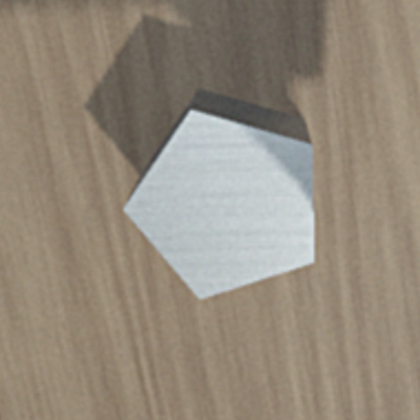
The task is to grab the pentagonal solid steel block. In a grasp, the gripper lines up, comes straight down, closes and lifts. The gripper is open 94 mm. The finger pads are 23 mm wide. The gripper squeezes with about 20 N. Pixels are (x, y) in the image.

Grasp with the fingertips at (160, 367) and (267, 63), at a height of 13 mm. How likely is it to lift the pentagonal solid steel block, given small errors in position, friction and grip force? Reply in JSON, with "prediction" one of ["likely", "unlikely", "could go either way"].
{"prediction": "likely"}
